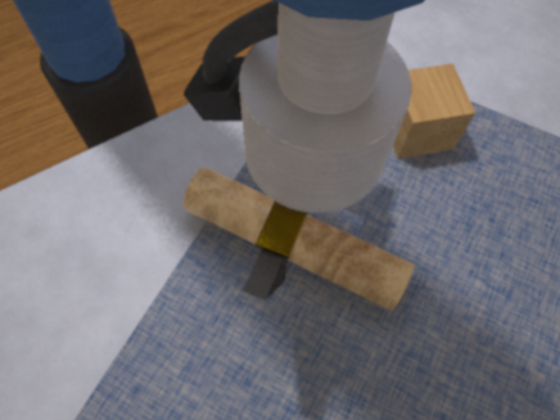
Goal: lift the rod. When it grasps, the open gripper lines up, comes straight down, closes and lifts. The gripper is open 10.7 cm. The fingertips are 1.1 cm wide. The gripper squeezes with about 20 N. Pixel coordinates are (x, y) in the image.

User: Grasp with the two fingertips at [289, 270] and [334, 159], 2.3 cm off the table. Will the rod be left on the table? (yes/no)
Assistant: no
